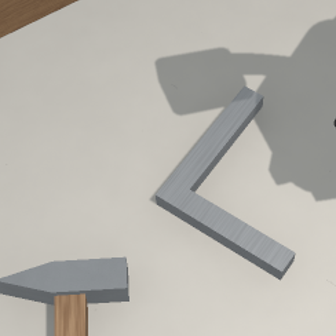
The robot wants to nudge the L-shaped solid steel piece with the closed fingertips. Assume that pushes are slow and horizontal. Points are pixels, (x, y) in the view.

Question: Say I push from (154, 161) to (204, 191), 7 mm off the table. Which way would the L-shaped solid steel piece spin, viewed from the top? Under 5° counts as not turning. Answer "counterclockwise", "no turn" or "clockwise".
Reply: counterclockwise
